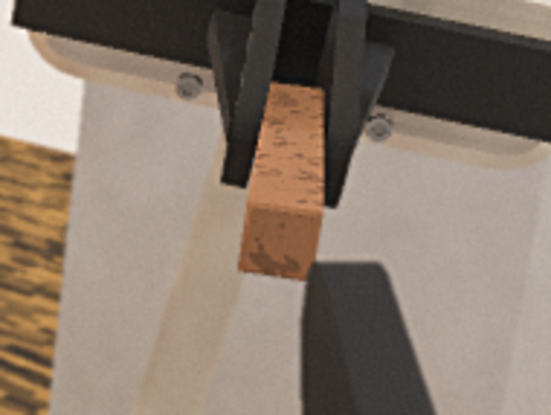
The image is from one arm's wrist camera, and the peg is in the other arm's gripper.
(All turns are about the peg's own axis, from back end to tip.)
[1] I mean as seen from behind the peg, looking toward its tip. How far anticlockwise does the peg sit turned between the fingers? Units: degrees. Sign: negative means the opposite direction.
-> -5
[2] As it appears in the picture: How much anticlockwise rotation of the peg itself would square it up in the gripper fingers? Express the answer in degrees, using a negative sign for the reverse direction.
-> -5
